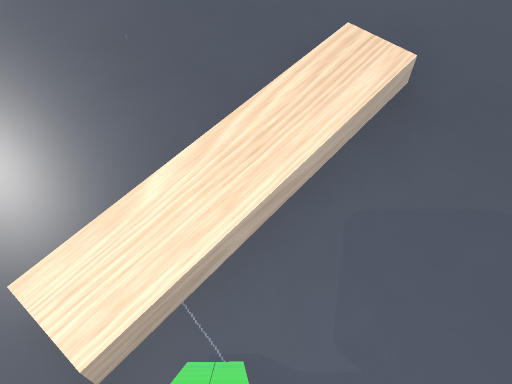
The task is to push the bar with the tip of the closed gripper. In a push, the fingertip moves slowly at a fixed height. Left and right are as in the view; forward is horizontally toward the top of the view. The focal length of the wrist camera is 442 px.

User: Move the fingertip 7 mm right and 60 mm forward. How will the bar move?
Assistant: It slides, and turns clockwise by about 10° (seen from above).

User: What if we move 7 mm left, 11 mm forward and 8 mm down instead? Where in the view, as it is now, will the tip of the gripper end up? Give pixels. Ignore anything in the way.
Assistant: (193, 340)

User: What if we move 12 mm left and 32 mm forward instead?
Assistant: (181, 258)

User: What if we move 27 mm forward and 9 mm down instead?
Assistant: (223, 288)

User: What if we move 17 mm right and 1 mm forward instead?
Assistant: (286, 370)
